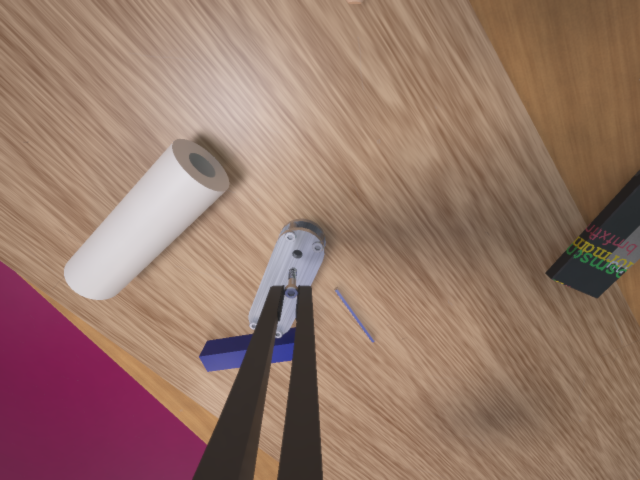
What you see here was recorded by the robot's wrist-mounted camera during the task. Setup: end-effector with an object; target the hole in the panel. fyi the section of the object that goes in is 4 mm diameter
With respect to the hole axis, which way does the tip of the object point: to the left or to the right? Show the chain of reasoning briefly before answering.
Tip at (293, 270)
10 mm back along its center line: (292, 282)
If it were straight, that would be at (289, 282)
The difference has a component of 2.2 px to the right
At about 2.18 px/mm, that's 2.2 / 2.18 = 1.0 mm
Its tail end leans asin(1.0 / 10) = 6° that way, so its tip points to the left
So: left

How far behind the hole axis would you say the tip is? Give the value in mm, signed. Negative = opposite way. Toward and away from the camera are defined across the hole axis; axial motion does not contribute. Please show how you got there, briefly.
Tip at (293, 270), hole at (297, 254)
Gap along the axis ≈ 11.9 mm
Pushed straight in, it lands at (296, 258)
Its miss has a component of 4.0 px away from the viewer
Scale that way ≈ 1.65 px/mm
Offset = 4.0 / 1.65 = 2.4 mm
So: 2.4
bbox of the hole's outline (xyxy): [292, 249, 302, 258]
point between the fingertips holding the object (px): (291, 289)
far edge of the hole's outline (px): (296, 258)
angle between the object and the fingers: 3°
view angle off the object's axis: 33°
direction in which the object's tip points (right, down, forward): [-0.03, -0.46, 0.89]
